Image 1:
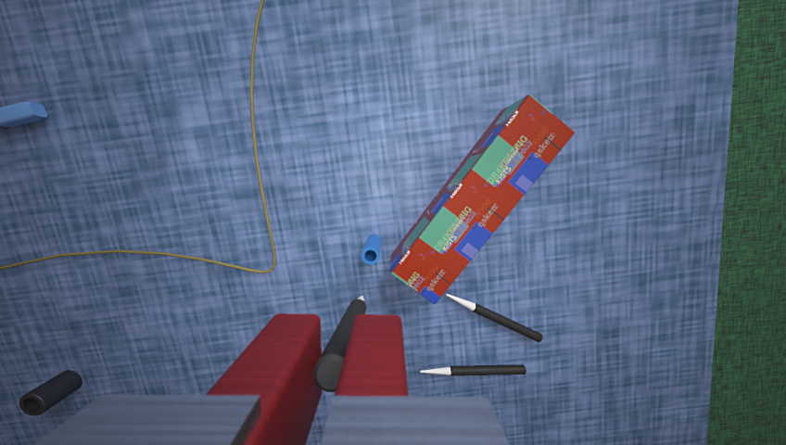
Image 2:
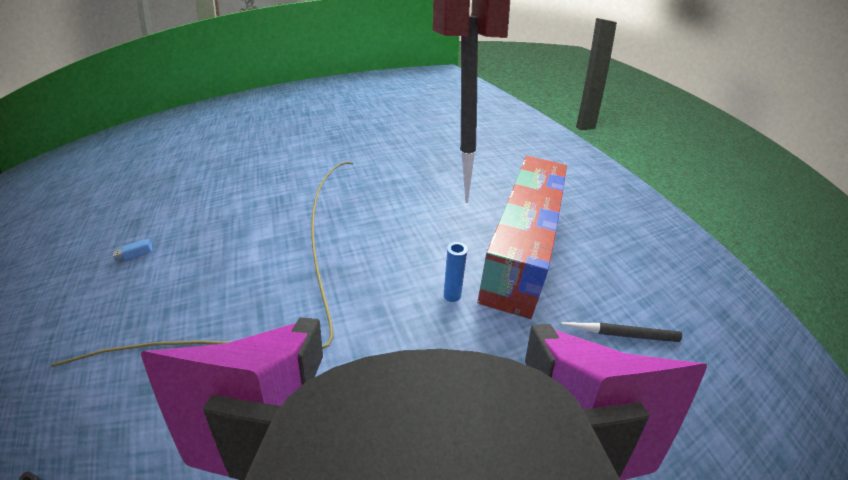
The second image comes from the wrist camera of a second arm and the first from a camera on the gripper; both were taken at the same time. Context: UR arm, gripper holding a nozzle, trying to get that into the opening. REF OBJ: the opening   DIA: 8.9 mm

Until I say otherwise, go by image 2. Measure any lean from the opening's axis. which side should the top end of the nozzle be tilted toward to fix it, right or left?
right

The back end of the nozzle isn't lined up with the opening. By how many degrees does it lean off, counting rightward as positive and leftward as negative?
-4°

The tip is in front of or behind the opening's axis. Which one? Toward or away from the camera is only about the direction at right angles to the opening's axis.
In front

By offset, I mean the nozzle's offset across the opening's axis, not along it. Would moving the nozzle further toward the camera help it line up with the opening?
No

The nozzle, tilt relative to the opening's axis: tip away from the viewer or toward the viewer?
Toward

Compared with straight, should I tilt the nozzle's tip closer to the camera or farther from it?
Farther from the camera.

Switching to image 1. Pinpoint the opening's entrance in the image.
(370, 255)

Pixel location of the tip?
(361, 296)

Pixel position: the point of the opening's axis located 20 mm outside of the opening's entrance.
(368, 264)

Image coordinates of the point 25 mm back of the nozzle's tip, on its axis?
(358, 305)

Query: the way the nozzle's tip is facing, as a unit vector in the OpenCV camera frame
[-0.04, 0.09, 1.00]

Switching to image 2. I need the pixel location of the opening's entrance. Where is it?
(457, 248)

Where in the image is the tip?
(466, 202)

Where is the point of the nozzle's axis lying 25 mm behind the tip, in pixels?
(467, 158)

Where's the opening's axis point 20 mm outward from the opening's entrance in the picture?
(459, 223)

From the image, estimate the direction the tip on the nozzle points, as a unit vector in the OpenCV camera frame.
[0.01, 0.91, 0.42]

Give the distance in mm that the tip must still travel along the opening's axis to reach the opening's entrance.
44 mm

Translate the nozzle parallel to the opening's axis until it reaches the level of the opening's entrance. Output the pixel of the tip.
(460, 260)

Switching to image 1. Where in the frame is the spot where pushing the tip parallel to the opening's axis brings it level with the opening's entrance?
(367, 271)
